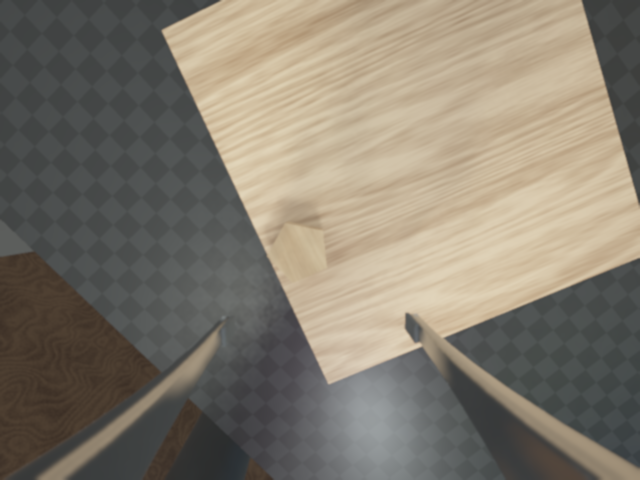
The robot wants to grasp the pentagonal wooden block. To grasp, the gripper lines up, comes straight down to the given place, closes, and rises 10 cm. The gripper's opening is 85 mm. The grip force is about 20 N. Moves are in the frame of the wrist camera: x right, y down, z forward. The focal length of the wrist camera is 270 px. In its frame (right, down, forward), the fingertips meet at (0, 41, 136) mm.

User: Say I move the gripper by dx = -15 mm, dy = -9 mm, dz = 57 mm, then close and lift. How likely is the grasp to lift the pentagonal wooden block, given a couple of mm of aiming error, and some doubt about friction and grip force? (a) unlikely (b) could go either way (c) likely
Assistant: a

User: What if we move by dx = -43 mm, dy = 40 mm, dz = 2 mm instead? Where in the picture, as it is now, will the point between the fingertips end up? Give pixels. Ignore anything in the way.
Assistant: (235, 399)

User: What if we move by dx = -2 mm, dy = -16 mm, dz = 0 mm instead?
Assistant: (315, 290)

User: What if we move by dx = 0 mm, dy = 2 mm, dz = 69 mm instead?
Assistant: (320, 297)
